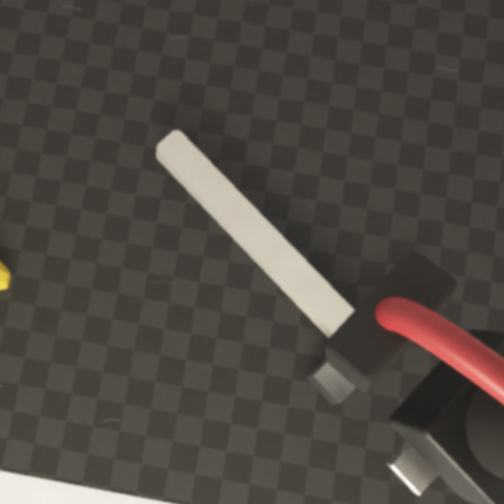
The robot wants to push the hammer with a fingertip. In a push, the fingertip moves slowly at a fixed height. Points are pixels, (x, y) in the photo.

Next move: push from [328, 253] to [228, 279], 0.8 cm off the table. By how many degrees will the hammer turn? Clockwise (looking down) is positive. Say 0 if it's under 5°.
-34
